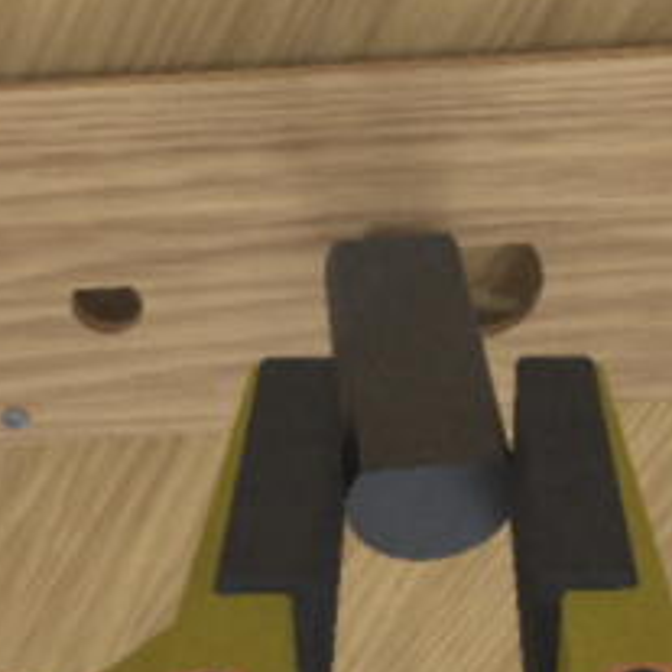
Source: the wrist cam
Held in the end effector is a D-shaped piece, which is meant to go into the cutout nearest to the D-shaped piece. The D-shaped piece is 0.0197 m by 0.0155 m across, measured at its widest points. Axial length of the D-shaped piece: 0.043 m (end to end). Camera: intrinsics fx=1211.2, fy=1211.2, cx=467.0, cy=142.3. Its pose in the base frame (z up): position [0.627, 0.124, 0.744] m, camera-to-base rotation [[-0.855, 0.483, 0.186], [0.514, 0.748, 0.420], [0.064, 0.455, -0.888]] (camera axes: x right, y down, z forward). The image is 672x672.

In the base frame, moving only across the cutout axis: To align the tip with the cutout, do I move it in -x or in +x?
-x
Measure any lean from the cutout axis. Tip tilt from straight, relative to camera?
5° toward the camera.
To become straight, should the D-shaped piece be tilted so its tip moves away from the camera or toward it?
It should be tilted so its tip moves away from the camera.
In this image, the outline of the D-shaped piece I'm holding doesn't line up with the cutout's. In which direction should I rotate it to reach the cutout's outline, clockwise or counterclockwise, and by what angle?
Counterclockwise, 3°.
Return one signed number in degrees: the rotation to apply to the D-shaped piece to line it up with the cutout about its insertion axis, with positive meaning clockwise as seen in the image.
-3
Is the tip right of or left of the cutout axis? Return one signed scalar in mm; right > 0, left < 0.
-11.6
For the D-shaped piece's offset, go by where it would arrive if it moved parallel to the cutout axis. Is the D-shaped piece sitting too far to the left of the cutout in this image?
Yes
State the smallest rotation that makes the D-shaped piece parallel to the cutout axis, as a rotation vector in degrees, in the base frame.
[7, 2, 0]
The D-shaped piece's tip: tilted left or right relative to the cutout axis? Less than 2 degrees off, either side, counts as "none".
Left
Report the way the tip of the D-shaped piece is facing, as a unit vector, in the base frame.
[0.04, -0.12, -0.99]
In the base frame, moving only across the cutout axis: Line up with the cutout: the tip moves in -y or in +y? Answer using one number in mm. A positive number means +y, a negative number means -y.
11.5
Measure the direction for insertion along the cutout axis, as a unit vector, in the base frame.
[0.00, 0.00, -1.00]
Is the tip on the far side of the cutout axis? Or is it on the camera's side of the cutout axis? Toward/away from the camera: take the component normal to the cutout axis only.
Camera's side
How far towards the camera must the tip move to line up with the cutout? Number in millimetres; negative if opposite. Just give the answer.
-6.8
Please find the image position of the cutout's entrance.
(473, 282)
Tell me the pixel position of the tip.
(393, 269)
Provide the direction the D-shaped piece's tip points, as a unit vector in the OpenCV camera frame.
[-0.16, -0.52, 0.84]
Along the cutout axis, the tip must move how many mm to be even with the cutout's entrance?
5.4 mm
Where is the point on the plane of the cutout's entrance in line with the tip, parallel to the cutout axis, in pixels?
(393, 249)
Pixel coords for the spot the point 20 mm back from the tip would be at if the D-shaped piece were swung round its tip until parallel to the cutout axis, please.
(394, 354)
